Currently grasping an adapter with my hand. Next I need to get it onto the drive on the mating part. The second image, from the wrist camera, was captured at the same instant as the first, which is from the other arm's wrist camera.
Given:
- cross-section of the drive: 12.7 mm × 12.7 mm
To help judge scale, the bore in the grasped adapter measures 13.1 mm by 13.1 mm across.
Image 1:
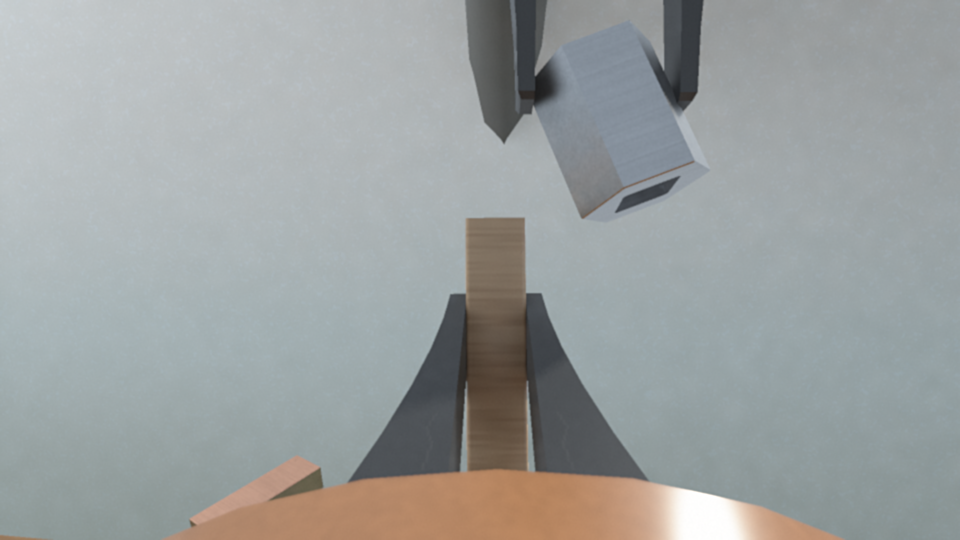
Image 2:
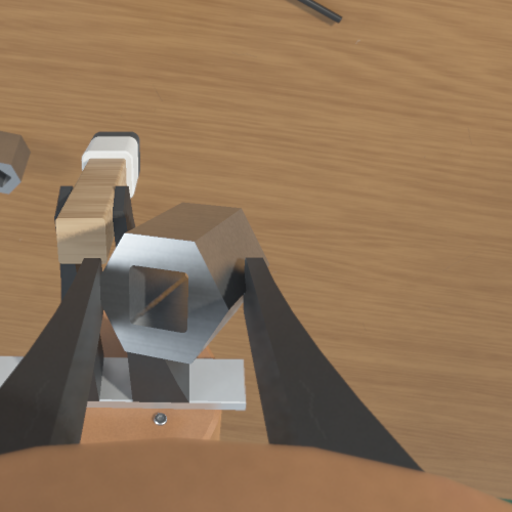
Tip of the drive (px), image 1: (495, 222)
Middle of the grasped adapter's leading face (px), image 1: (646, 195)
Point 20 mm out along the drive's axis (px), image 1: (494, 133)
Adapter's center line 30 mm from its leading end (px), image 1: (593, 76)
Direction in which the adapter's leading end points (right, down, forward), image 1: [0.35, 0.92, -0.19]
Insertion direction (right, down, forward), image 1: [0.01, 1.00, -0.08]
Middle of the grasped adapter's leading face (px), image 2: (210, 256)
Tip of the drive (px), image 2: (81, 241)
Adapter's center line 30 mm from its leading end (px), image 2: (164, 294)
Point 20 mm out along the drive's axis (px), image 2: (68, 273)
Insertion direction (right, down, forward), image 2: [0.05, -0.37, 0.93]
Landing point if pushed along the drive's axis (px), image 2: (209, 248)
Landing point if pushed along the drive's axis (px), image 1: (647, 219)
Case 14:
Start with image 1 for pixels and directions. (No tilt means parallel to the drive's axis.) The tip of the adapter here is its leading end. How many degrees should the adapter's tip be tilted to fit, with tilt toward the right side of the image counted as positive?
-20.9°
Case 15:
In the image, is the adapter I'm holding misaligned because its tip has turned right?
Yes
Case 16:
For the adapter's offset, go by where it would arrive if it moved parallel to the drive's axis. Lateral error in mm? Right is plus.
33 mm
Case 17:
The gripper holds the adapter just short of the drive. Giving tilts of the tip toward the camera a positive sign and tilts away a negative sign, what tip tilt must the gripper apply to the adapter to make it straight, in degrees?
-4.2°
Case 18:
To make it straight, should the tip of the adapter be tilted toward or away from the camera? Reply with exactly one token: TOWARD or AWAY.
AWAY
